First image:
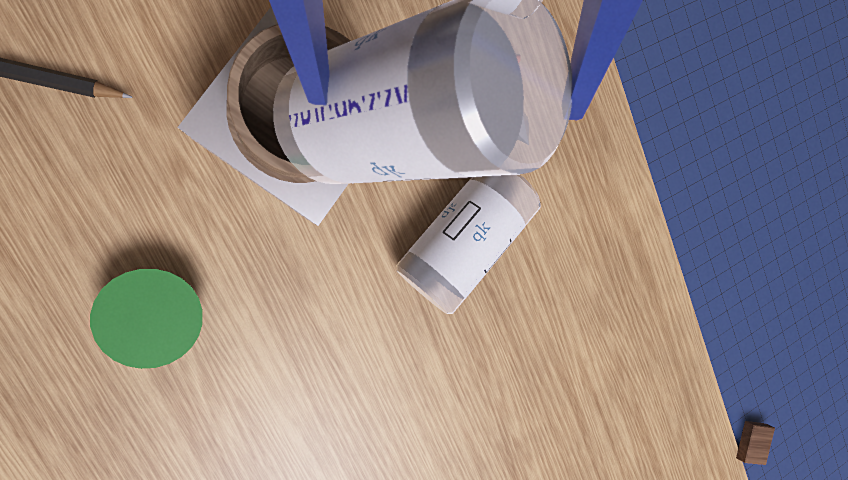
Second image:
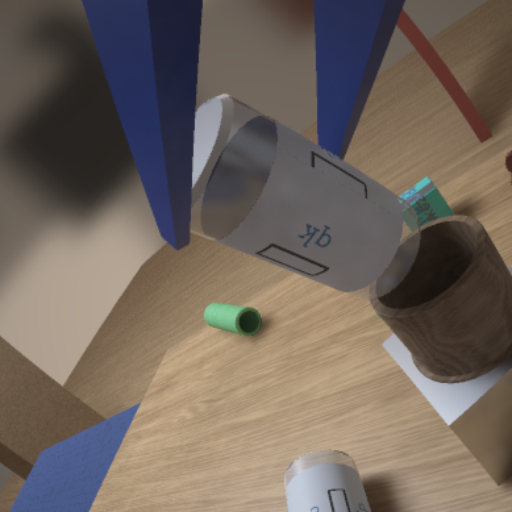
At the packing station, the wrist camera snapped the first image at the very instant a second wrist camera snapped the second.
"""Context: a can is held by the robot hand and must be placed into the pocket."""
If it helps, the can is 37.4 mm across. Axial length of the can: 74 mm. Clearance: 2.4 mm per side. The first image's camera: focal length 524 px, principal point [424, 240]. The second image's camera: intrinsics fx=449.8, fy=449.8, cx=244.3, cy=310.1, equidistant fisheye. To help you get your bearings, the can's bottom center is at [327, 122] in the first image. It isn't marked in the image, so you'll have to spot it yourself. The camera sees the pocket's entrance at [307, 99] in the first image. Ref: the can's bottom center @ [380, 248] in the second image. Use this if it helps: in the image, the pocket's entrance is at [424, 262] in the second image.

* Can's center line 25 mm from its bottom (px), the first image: [377, 111]
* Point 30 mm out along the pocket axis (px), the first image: [317, 80]
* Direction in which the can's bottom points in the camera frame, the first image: [-0.67, -0.05, 0.74]
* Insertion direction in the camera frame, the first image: [-0.30, -0.09, 0.95]
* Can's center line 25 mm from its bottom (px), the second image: [327, 221]
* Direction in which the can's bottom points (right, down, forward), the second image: [0.82, 0.26, 0.50]
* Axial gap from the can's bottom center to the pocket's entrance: 13.5 mm
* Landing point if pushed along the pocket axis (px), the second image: [401, 275]
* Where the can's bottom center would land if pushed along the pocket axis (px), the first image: [322, 127]
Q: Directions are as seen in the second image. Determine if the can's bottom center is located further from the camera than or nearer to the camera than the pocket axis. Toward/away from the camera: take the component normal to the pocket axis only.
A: Further
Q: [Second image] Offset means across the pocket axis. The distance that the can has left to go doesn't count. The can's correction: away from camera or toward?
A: Toward the camera.
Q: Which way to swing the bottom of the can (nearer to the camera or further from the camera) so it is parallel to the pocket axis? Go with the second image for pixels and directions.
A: Nearer
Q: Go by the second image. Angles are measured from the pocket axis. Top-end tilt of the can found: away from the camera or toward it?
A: The top end is tilted 19° toward the camera.
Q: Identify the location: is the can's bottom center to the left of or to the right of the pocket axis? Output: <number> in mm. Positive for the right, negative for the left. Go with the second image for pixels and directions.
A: -9.5
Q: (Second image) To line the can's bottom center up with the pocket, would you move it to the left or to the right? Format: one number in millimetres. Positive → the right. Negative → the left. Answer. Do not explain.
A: +9.5
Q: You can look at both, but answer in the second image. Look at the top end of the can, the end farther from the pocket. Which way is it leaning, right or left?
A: Left
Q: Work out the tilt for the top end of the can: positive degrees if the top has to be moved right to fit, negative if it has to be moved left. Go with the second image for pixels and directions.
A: +16°
